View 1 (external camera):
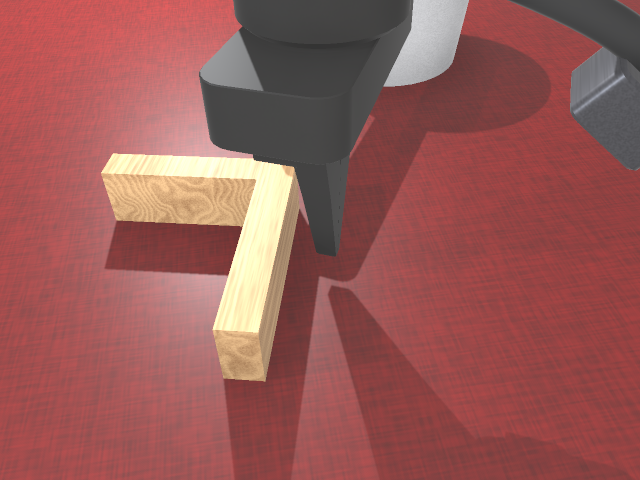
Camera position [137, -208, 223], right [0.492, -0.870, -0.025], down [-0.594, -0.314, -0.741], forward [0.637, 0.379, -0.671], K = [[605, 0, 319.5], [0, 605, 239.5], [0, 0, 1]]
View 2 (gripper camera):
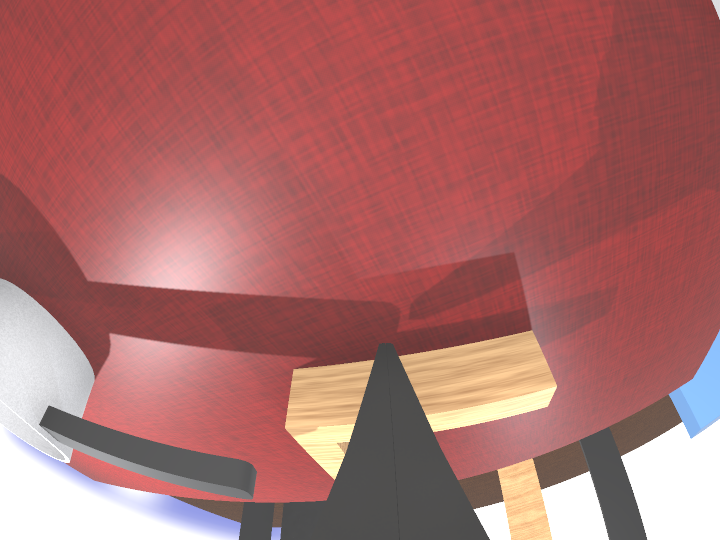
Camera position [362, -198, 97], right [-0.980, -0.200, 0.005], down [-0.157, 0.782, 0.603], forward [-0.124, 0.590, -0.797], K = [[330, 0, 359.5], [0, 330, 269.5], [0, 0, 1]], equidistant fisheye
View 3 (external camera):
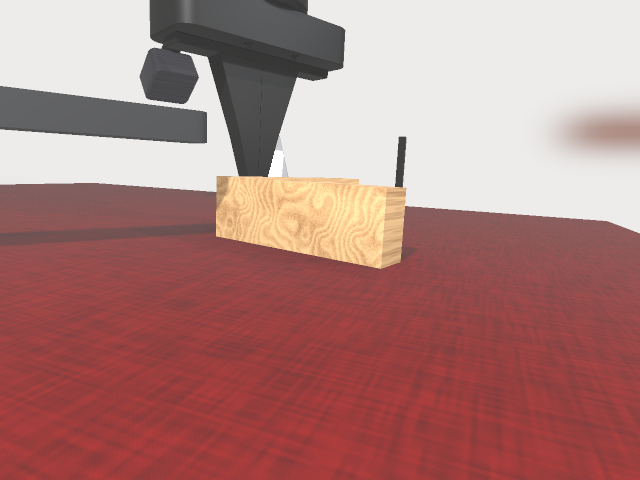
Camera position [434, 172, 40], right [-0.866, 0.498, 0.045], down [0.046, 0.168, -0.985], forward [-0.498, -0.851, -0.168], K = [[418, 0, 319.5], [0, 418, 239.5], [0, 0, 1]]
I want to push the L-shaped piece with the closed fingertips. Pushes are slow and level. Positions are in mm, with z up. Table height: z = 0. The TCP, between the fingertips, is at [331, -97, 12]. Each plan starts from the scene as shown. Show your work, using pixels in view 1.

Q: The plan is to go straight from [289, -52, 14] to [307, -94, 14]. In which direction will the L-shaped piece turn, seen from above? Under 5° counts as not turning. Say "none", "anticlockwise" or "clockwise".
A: Center of mass: [229, 227]
Path: [206, 272] to [298, 277]
Looking along the push, its line passes 31 mm right of the center of mass.
Pushing on the right turns it counterclockwise.
Answer: anticlockwise

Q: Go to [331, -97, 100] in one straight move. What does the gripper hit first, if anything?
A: Path of the gripper's tip: [327, 252] to [324, 97]
Height above the table: 12 mm to 100 mm
Nothing is in the way.
Answer: Nothing
